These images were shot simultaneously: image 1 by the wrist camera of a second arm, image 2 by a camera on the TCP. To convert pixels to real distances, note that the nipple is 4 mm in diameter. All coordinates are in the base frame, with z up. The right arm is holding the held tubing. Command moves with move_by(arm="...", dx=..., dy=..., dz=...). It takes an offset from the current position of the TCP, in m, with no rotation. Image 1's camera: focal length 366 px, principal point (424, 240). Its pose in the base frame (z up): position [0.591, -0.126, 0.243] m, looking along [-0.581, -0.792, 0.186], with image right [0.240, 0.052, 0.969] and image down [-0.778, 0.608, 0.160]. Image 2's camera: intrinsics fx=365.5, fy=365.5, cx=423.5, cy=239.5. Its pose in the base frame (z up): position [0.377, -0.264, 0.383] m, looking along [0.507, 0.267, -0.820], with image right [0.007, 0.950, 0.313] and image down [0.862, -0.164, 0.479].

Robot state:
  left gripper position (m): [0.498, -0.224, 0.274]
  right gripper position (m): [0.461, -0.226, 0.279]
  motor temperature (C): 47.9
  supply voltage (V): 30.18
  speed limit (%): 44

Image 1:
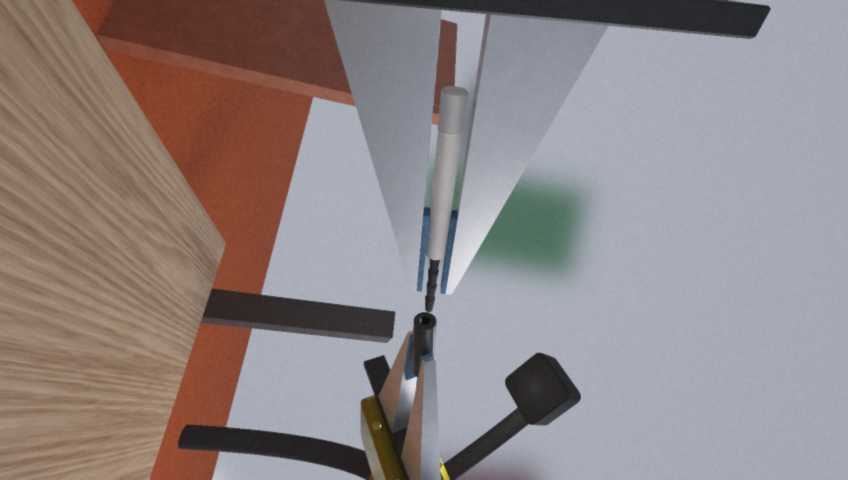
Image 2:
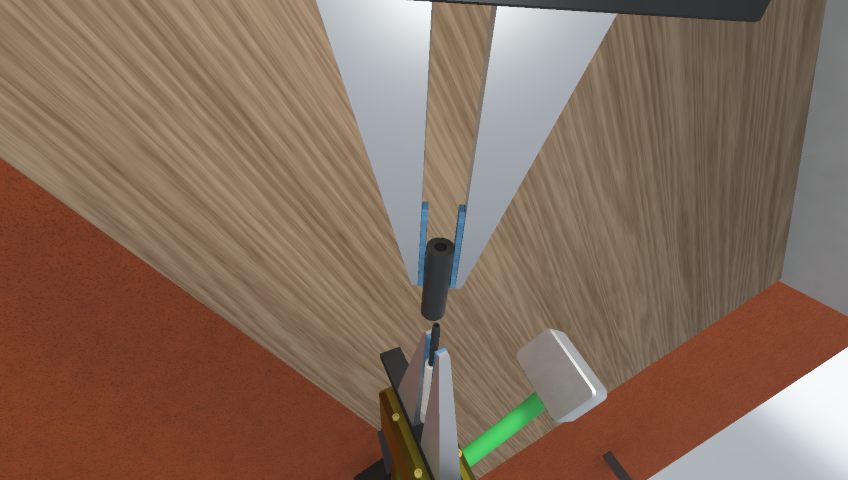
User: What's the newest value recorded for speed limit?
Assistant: 44%
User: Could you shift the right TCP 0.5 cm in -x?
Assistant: move_by(arm="right", dx=-0.005, dy=0.000, dz=0.000)
